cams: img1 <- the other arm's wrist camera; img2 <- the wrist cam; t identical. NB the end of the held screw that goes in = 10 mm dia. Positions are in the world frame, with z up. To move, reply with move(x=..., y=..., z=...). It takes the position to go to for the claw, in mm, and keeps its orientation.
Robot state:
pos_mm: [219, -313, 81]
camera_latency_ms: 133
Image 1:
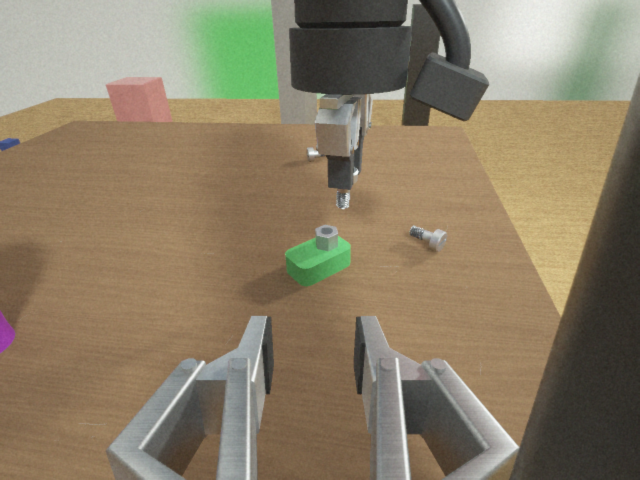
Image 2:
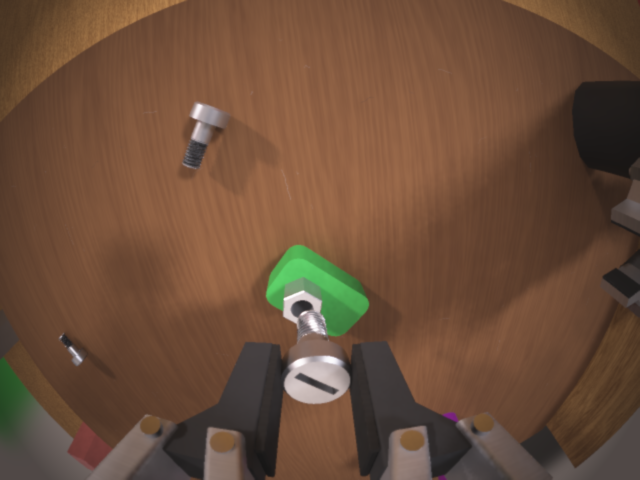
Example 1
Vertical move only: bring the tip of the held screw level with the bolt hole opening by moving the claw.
move(x=219, y=-313, z=54)
